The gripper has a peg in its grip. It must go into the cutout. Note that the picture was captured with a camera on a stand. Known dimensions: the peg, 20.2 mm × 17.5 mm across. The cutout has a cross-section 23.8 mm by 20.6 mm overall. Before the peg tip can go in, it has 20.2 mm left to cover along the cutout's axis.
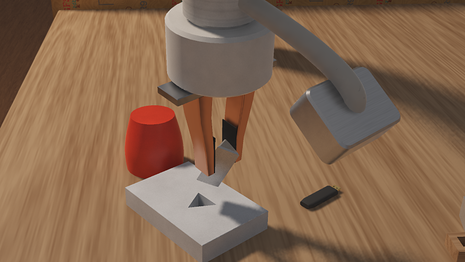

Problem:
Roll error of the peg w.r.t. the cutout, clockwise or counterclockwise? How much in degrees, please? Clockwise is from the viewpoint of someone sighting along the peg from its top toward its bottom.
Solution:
Clockwise, 1°
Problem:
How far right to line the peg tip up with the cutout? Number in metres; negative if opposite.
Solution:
-0.0042
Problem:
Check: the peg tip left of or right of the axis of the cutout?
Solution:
Right
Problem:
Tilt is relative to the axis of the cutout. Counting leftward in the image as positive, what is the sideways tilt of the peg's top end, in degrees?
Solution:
-29°
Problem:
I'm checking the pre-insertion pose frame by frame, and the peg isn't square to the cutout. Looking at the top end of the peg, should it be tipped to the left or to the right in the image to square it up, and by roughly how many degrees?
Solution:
To the left, about 29°
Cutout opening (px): (200, 201)
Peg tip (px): (205, 179)
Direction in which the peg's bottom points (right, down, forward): [-0.50, 0.76, 0.41]
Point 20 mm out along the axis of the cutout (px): (200, 181)
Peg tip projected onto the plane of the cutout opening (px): (205, 200)
